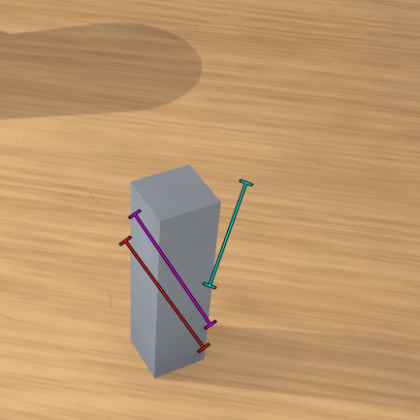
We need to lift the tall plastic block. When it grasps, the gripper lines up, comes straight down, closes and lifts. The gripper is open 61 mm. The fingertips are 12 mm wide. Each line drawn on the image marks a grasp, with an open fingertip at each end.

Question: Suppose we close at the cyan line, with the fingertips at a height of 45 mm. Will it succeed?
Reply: No.
